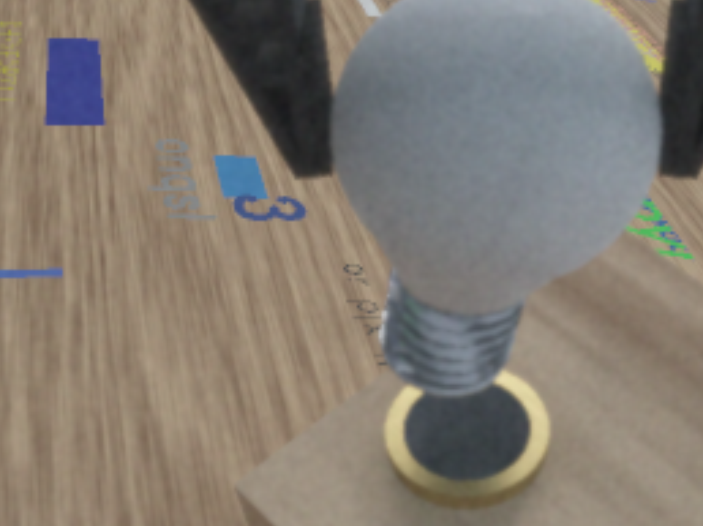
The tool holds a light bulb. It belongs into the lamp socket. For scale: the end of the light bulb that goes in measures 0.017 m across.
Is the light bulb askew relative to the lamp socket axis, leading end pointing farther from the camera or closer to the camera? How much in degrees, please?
Farther, 1 degree
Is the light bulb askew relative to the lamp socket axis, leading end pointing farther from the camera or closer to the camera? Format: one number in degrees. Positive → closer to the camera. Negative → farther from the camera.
-1
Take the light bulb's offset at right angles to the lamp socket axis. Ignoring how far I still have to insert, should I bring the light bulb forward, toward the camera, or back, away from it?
I should bring it forward.
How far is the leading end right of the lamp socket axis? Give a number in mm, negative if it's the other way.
-2.6
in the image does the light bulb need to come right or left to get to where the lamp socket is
right
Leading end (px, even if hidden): (443, 348)
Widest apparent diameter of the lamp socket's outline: 129 px
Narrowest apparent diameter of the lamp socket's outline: 103 px
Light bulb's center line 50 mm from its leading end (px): (519, 36)
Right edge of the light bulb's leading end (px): (502, 352)
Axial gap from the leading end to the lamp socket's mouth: 12.3 mm
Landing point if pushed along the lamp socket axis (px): (447, 405)
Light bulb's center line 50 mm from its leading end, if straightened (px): (426, 26)
